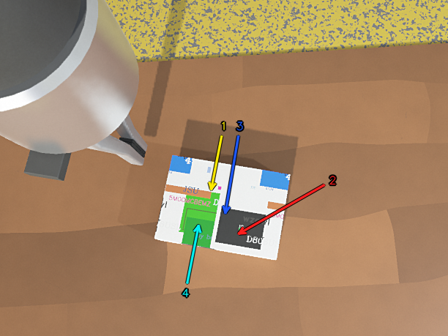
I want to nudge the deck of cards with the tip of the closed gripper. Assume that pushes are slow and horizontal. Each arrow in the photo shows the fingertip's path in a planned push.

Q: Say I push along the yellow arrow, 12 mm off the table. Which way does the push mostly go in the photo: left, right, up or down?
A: down

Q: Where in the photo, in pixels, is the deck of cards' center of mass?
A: [224, 208]

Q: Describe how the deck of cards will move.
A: It slides, and turns counterclockwise by about 15° (seen from above).
